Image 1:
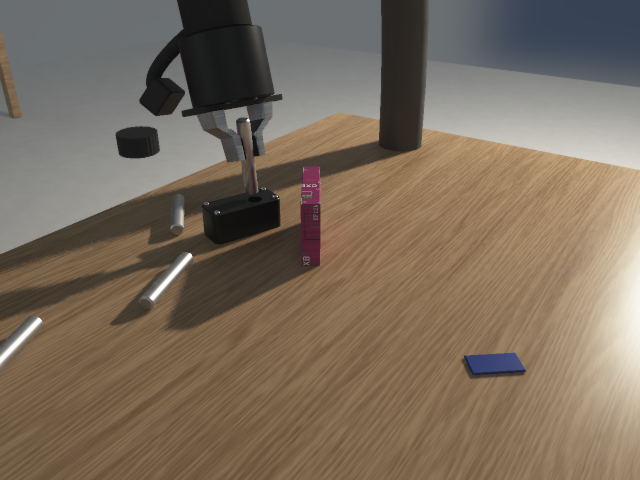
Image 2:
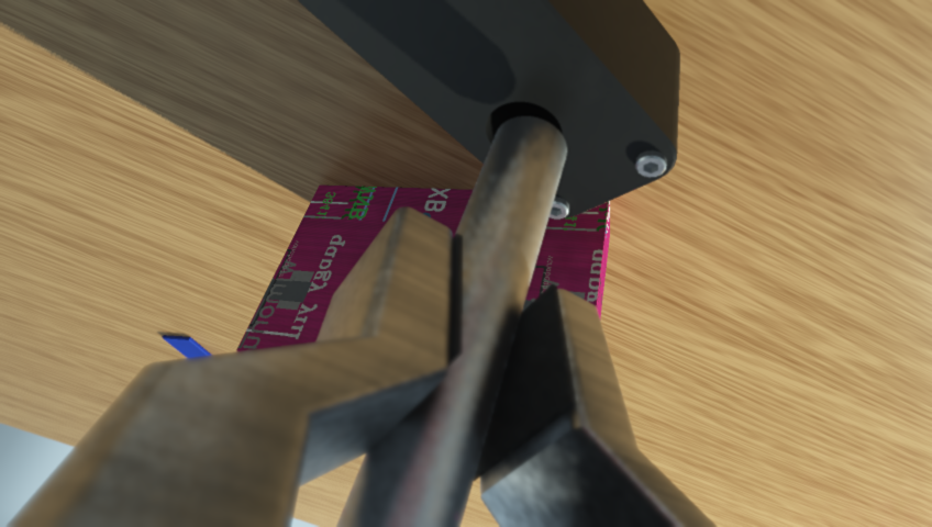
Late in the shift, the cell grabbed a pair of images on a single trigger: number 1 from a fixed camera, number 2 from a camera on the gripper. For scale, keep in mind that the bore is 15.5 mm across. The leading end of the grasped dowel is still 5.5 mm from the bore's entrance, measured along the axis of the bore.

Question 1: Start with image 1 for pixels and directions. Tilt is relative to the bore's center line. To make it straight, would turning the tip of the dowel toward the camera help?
Yes

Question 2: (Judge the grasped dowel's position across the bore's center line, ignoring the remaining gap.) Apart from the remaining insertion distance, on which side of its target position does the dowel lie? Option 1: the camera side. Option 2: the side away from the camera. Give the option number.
2

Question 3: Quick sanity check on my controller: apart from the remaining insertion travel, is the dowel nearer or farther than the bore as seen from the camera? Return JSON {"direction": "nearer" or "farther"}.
{"direction": "farther"}

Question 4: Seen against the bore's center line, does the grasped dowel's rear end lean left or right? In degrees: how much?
left, 4°

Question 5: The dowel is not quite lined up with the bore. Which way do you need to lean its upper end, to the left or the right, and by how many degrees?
To the right, 4°
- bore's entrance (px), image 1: x=254, y=199
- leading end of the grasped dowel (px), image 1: x=252, y=193
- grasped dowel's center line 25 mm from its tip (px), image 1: x=249, y=171
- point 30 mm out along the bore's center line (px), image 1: x=253, y=172
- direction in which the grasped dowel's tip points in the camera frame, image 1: [0.05, 0.85, 0.53]
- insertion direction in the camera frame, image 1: [0.00, 0.88, 0.48]
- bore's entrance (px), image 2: x=523, y=132
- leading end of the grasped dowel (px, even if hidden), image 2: x=532, y=141
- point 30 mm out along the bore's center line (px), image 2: x=494, y=250
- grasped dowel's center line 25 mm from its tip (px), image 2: x=499, y=237
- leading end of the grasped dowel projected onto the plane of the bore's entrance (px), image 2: x=536, y=122
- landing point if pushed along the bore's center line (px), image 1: x=252, y=198
